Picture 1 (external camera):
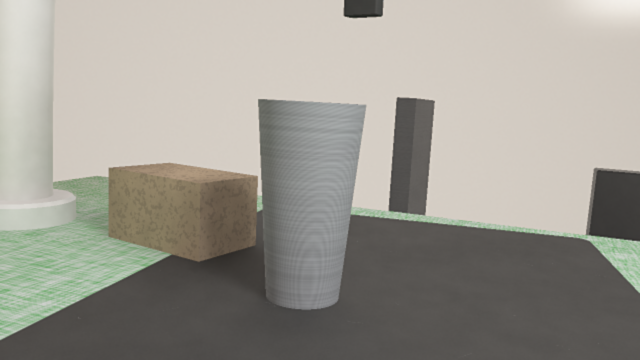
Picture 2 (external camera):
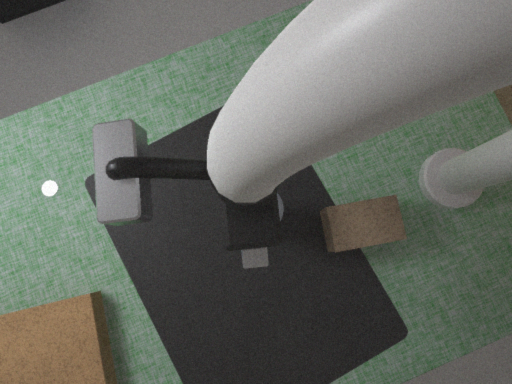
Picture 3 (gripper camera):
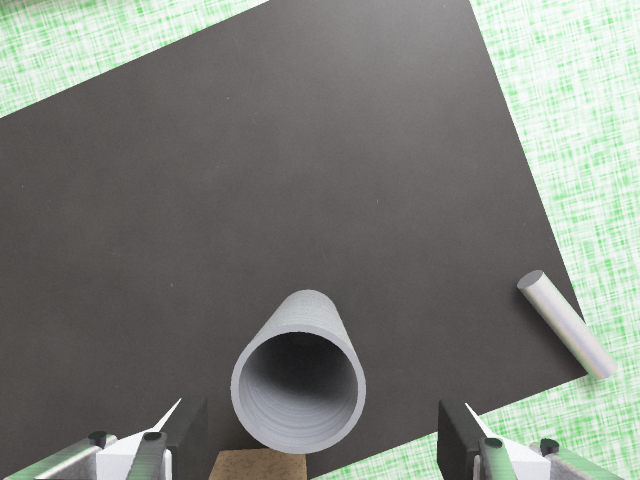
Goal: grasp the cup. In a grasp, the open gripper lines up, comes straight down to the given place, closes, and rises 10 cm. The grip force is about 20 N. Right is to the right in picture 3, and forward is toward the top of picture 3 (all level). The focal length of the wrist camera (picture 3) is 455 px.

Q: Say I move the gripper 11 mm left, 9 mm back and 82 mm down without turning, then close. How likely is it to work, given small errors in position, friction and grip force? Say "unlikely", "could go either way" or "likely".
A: likely

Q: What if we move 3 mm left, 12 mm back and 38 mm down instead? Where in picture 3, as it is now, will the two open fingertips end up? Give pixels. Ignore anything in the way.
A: (224, 407) and (406, 410)

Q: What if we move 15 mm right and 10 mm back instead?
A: (253, 456) and (481, 460)
